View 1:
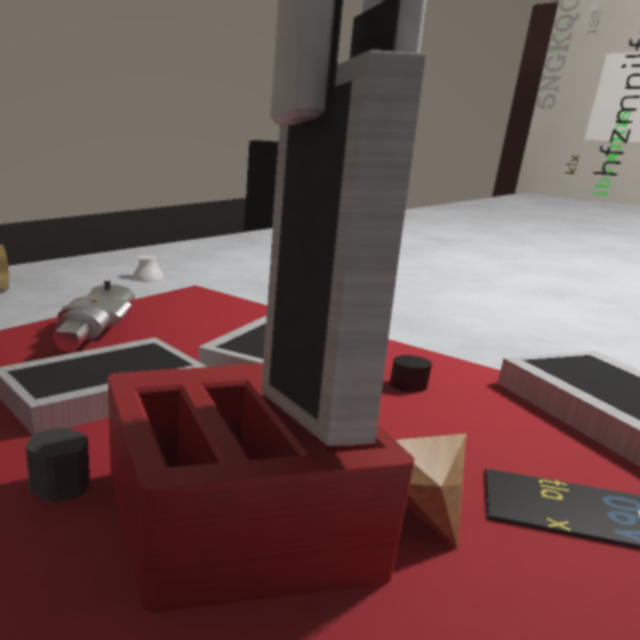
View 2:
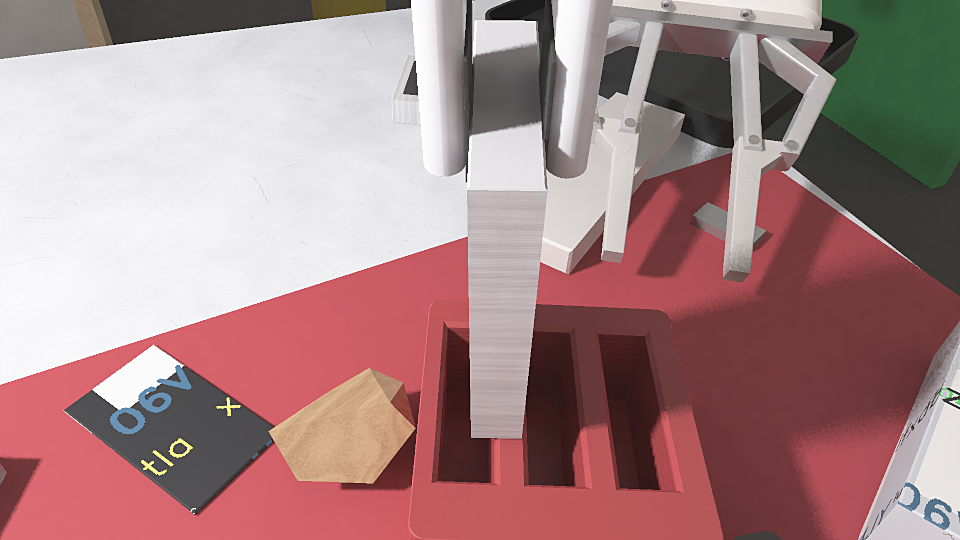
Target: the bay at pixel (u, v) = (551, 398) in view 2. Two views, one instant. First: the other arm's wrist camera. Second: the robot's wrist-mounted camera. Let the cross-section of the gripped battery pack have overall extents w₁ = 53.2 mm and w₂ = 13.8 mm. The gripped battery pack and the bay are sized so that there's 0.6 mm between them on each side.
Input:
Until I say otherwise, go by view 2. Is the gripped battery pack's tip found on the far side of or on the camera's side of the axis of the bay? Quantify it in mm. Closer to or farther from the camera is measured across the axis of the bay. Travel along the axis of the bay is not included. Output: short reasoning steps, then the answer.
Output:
View 2: bottom at (496, 356), bay at (551, 398)
View 1: bottom at (311, 415), bay at (247, 414)
Let g be the gap along the axis, d the offset away from view 2's camera, and s the offset to the right in view 2
s ≈ -17.7 mm
In view 2 it looks 8.7 mm out along the axis: 0.61 g + 0.79 d + 0.05 s = 8.7
In view 1 it looks 1.1 mm out along the axis: 0.91 g - 0.42 d - 0.08 s = 1.1
Solving: g = 3.9 mm, d = 9.1 mm
Answer: 9.1 mm to the far side

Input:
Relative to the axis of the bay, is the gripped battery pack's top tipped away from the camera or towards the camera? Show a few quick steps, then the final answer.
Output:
Bottom at (496, 356)
50 mm back along its center line: (501, 244)
If it were straight, that would be at (509, 226)
The difference has a component of 17.8 px towards the camera
At about 2.61 px/mm, that's 17.8 / 2.61 = 6.8 mm
Its top leans asin(6.8 / 50) = 8° that way, so its bottom points away from the camera
Answer: towards

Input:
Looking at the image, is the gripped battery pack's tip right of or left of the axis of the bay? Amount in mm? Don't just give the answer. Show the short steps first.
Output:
Bottom at (496, 356), bay at (551, 398)
Gap along the axis ≈ 3.8 mm
Pushed straight in, it lands at (495, 364)
Its miss has a component of 60.1 px left
Scale that way ≈ 3.4 px/mm
Offset = 60.1 / 3.4 = 17.7 mm
Answer: 17.7 mm left
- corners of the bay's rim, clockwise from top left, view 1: (204, 384), (244, 381), (302, 453), (251, 457)
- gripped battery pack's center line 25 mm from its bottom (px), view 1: (319, 334)
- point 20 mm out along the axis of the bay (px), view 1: (251, 356)
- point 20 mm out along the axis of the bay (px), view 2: (560, 353)
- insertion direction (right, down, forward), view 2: [-0.05, 0.73, 0.68]
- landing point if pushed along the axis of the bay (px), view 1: (309, 426)
